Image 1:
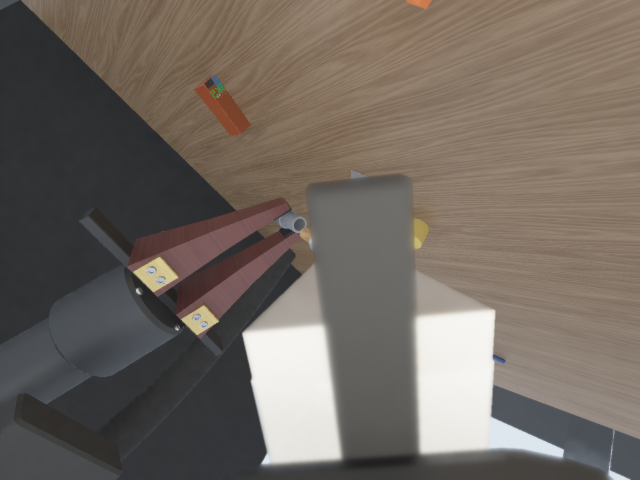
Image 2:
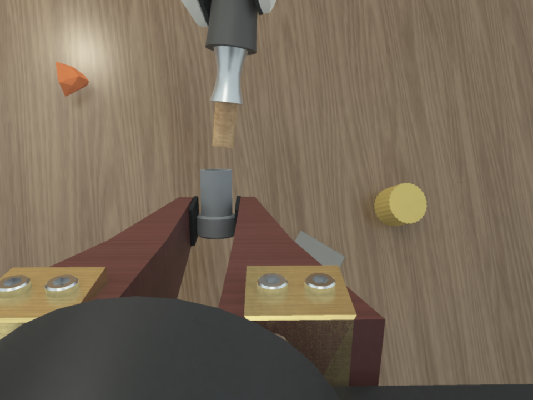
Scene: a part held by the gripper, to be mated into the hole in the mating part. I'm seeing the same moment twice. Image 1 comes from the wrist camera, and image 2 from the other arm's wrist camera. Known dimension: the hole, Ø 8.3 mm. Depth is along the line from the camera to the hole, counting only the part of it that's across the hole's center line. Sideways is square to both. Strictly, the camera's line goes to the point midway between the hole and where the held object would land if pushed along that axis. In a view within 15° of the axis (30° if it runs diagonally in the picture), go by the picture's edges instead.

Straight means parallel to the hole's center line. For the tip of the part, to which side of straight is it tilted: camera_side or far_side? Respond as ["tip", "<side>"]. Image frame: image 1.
["tip", "camera_side"]

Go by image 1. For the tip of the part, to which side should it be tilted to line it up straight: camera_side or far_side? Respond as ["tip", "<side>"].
["tip", "far_side"]
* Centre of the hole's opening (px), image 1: (299, 224)
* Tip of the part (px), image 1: (304, 232)
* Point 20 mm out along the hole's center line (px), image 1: (314, 232)
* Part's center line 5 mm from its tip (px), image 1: (308, 235)
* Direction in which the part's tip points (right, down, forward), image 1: [-0.57, -0.37, 0.74]
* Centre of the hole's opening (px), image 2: (216, 169)
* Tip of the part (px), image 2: (222, 147)
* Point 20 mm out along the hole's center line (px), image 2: (215, 113)
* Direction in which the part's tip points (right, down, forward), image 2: [-0.10, 0.98, 0.15]
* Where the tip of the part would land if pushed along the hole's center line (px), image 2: (223, 170)
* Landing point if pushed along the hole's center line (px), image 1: (298, 229)
